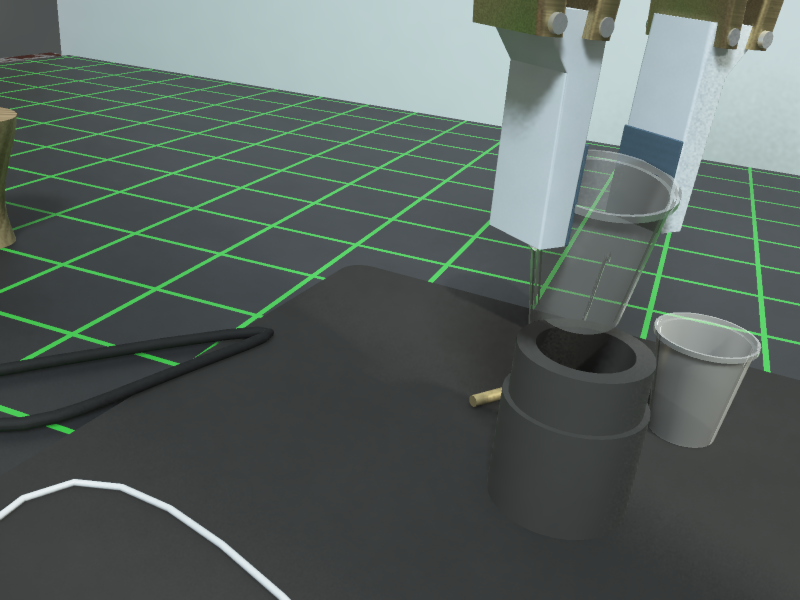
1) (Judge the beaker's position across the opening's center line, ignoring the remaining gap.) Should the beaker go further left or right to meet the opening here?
right

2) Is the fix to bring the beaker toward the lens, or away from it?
Away from the lens, 6.2 mm.

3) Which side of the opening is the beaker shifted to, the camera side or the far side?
The camera side, 6.2 mm.

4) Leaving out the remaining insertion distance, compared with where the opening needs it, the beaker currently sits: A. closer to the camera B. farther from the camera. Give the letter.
A

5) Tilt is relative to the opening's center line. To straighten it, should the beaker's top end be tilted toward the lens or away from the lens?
Away from the lens, 11.4 degrees.

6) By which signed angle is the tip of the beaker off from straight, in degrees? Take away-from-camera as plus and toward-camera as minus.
+11.4°

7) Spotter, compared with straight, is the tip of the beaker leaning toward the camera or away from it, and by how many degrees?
Away from the camera, 11.4°

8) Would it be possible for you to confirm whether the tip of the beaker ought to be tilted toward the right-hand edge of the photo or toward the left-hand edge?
It ought to be tilted toward the right-hand edge.

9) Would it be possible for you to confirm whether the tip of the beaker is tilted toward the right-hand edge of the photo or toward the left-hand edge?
It is tilted toward the left-hand edge.

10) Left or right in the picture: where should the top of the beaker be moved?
Left
